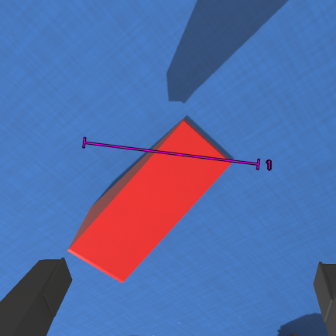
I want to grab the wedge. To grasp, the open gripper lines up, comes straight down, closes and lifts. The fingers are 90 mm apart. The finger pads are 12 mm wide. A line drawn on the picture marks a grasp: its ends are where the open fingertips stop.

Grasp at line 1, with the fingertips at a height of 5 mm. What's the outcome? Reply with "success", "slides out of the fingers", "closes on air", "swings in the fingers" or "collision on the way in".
slides out of the fingers
